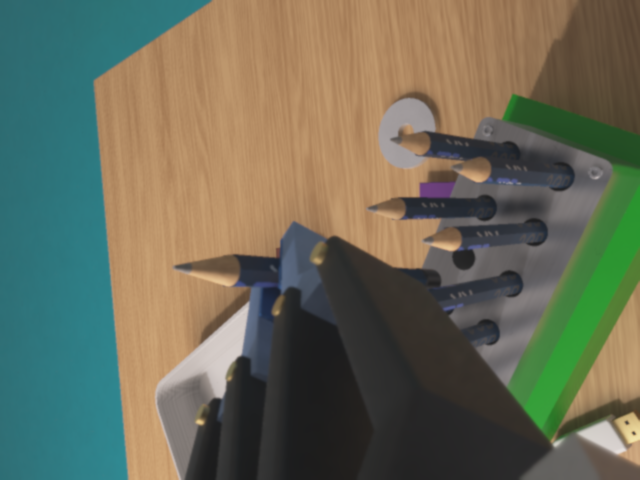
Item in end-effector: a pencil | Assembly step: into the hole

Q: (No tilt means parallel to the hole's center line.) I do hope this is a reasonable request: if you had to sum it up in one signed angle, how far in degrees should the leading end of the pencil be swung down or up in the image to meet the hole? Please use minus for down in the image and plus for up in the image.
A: +6°
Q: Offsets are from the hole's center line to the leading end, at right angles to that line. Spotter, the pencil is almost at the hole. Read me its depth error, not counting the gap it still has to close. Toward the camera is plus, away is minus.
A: +9.6 mm
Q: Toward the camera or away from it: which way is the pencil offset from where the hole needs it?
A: Toward
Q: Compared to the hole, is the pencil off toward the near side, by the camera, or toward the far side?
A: Toward the near side, 9.6 mm.
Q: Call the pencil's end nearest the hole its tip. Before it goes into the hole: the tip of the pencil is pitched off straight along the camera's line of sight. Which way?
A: Away from the lens
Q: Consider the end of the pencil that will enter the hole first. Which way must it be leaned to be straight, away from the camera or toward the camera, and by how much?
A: Toward the camera, 5°
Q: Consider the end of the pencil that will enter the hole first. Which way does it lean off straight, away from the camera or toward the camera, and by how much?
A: Away from the camera, 5°
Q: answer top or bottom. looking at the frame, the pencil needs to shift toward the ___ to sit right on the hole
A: top
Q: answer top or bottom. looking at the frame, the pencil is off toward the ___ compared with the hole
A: bottom
